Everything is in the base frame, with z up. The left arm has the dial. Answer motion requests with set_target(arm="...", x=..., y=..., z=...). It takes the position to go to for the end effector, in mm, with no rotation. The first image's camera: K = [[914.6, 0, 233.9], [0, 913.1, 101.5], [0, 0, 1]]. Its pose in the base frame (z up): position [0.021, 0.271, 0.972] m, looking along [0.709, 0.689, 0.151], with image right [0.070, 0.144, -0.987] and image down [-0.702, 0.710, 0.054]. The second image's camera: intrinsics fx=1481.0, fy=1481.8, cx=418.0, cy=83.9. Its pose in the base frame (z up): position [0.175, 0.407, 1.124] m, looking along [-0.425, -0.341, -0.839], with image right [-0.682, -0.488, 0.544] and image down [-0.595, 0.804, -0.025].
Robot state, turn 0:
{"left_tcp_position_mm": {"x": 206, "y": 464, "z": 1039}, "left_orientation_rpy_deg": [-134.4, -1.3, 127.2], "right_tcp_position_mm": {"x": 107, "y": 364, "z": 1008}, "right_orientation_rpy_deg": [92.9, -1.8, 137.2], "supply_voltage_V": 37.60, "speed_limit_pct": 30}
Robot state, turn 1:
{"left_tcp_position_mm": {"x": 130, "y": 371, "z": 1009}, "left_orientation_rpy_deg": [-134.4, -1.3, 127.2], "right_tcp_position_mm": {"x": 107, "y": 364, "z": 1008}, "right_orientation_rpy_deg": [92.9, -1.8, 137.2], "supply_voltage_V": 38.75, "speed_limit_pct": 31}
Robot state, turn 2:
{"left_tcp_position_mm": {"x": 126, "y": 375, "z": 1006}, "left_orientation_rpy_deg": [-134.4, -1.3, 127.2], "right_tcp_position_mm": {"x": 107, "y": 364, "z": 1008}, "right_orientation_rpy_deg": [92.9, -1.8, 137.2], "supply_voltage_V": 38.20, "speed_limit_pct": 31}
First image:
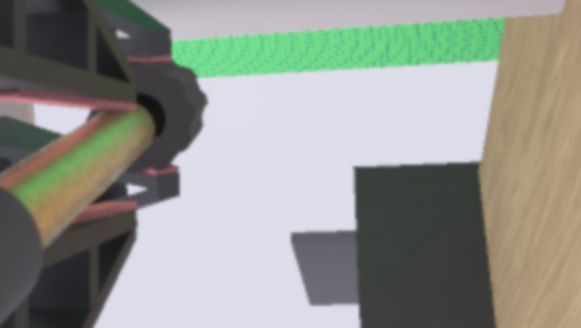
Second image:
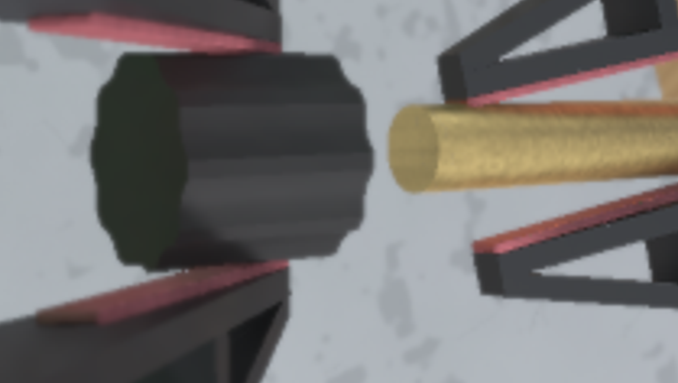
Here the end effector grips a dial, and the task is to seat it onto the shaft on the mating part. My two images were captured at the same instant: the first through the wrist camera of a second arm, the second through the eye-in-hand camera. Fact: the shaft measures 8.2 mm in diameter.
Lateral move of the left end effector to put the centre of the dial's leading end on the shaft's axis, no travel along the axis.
set_target(arm="left", x=126, y=375, z=1006)
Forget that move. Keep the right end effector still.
set_target(arm="right", x=107, y=364, z=1008)
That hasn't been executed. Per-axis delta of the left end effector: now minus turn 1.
{"x": -4, "y": 4, "z": -3}
